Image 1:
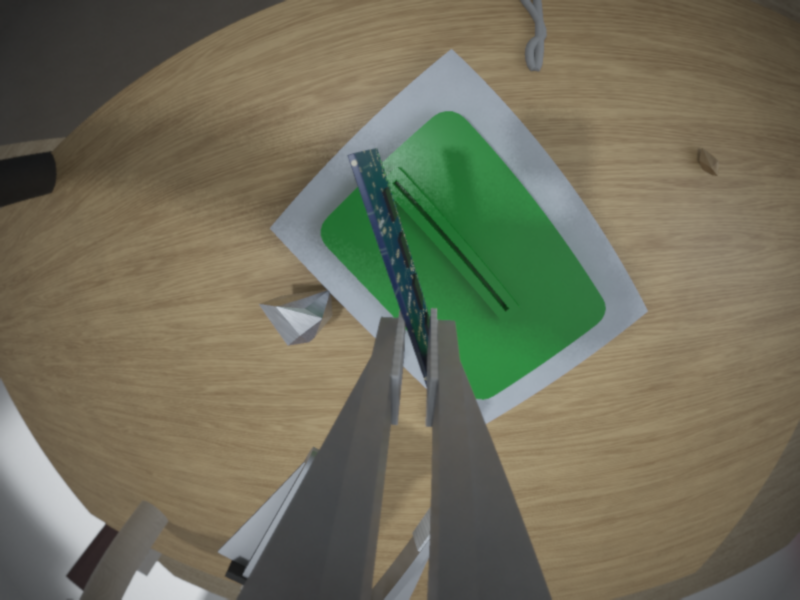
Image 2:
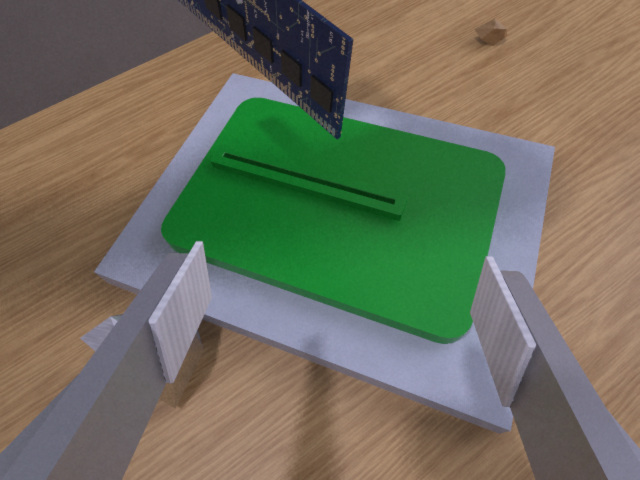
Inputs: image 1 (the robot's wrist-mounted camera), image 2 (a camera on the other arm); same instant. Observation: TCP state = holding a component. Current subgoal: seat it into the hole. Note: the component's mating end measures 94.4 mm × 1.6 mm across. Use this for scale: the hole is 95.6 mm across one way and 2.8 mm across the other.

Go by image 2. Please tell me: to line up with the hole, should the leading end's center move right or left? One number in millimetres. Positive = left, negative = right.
-13.9
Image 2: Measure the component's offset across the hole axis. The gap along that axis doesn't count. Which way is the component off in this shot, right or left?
It's off to the left.
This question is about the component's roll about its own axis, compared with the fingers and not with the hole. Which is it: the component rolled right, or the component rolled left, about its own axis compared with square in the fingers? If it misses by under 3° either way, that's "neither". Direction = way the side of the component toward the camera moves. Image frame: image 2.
right
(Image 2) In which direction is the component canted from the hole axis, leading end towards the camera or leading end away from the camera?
away
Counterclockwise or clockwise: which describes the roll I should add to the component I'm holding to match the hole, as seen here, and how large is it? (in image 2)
Counterclockwise, 27°.
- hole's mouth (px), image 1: [454, 247]
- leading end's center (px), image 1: [417, 282]
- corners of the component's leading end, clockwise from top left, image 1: [374, 156], [379, 154], [448, 379], [444, 380]
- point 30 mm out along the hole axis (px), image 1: [454, 262]
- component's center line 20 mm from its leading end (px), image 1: [415, 309]
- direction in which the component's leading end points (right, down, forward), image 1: [0.07, -0.44, 0.89]
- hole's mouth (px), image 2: [304, 176]
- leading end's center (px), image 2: [249, 61]
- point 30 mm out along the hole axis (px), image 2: [299, 136]
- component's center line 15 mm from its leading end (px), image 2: [244, 23]
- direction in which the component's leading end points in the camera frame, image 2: [-0.04, 0.45, 0.89]
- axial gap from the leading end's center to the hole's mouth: 71.9 mm
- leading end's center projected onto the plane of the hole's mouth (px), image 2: [278, 181]
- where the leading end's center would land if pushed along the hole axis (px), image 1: [429, 239]
